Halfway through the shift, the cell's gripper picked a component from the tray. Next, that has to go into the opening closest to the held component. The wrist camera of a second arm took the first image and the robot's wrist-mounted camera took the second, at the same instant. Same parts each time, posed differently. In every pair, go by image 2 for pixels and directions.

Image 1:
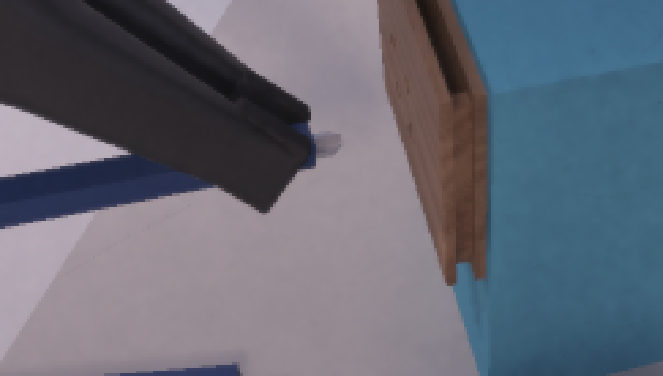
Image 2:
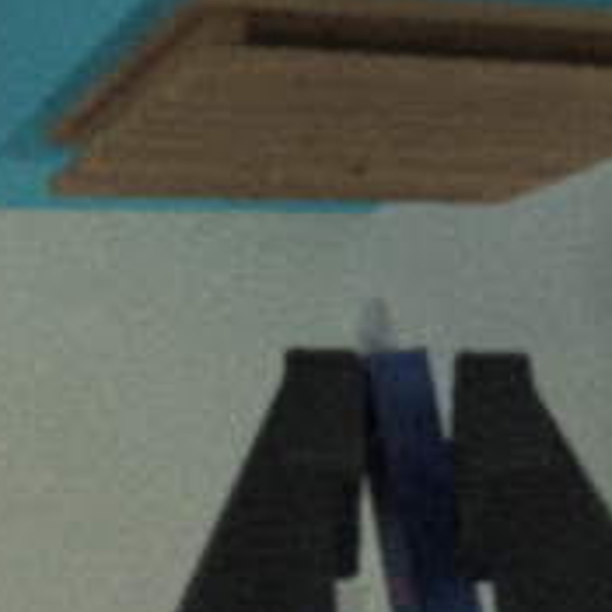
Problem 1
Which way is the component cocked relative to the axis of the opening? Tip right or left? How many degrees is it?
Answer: left, 6°
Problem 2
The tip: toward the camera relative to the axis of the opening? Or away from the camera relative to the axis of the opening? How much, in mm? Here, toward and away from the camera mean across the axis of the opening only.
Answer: toward, 1 mm
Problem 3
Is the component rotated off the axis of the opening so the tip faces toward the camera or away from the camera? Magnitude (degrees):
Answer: away, 2°
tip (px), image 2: (373, 299)
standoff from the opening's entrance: 13 mm

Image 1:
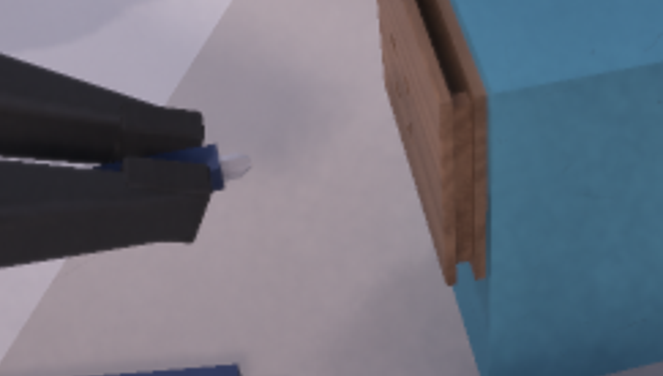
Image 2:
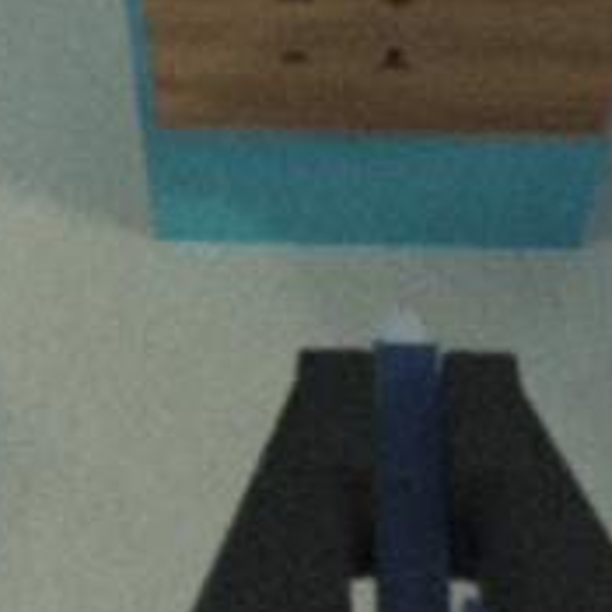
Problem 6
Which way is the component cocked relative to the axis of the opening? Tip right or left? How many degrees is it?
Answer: 0°
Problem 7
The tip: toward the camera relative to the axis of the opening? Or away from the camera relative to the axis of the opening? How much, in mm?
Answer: 0 mm
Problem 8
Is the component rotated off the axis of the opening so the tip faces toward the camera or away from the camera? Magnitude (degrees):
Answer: 0°
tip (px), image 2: (401, 303)
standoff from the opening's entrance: 30 mm
